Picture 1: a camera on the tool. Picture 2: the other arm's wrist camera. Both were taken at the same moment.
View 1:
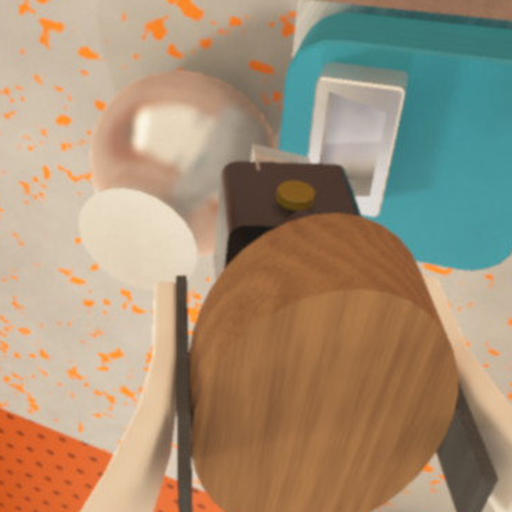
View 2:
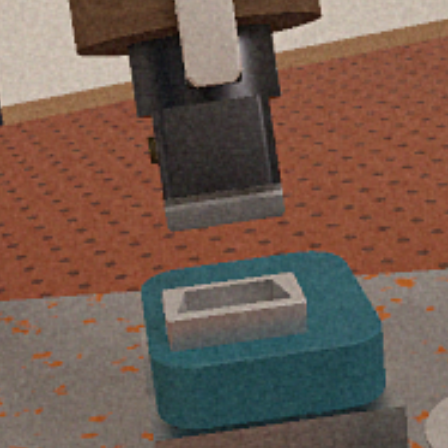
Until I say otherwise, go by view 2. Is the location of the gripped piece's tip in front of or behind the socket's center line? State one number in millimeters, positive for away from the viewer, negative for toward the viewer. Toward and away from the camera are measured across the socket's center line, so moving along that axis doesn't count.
-12.3

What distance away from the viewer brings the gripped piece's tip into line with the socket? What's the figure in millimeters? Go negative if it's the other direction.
12.3

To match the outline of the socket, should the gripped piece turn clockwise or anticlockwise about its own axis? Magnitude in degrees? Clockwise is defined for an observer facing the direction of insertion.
3° anticlockwise

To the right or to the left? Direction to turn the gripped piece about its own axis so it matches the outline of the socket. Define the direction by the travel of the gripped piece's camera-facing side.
right

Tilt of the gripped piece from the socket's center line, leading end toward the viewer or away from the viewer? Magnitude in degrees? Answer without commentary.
20° toward

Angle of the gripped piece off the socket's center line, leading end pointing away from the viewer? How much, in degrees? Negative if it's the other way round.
-20

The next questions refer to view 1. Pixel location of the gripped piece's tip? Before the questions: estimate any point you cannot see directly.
(272, 197)

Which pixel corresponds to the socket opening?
(349, 151)

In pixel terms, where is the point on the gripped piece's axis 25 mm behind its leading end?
(288, 276)

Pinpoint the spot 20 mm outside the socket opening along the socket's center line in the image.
(333, 200)

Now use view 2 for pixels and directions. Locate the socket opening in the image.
(231, 295)

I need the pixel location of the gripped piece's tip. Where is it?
(226, 224)

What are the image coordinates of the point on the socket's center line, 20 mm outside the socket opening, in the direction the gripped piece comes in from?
(223, 219)

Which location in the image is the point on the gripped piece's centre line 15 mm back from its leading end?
(217, 160)

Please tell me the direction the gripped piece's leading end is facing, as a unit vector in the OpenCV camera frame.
[0.14, 0.99, -0.03]

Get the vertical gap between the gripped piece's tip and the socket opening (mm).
23.4

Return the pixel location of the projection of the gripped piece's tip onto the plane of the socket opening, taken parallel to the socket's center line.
(236, 315)

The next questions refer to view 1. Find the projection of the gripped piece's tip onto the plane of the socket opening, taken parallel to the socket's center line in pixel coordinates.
(296, 141)

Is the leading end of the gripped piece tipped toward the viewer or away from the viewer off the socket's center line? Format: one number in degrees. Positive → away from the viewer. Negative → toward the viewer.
4

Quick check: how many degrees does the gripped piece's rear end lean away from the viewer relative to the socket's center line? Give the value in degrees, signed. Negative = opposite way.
-4

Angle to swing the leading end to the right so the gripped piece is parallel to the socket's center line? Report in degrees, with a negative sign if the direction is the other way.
20

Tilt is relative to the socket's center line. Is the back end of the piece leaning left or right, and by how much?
Right, 20°
